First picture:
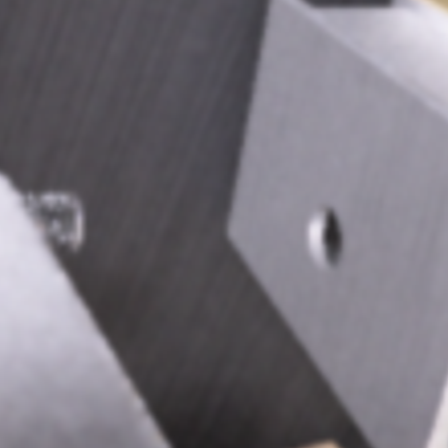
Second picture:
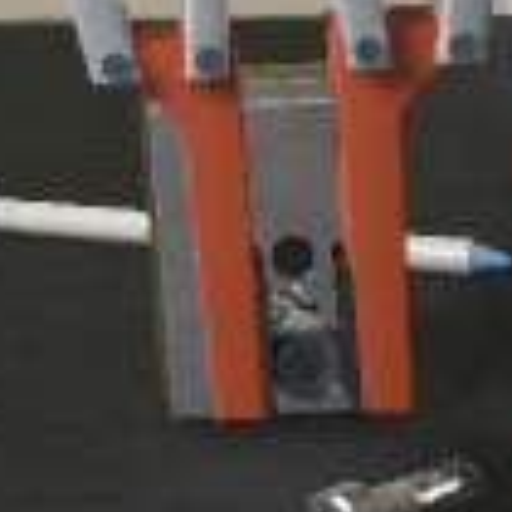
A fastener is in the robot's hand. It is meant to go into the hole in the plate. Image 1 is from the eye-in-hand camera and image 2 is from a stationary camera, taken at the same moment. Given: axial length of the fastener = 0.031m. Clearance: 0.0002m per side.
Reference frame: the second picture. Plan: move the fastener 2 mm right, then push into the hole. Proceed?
Yes. It's already straight, so go ahead.
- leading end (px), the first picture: (74, 222)
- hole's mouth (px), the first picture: (325, 239)
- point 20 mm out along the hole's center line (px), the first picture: (163, 236)
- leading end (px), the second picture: (293, 308)
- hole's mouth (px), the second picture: (293, 258)
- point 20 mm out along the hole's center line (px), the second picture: (299, 289)
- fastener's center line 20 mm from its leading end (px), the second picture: (303, 343)
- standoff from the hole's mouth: 31 mm
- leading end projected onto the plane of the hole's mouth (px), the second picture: (284, 258)
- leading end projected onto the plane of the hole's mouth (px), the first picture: (327, 227)

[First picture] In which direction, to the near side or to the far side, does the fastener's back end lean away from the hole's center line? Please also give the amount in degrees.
0°

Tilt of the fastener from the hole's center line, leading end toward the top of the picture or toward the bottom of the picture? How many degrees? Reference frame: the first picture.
1° up
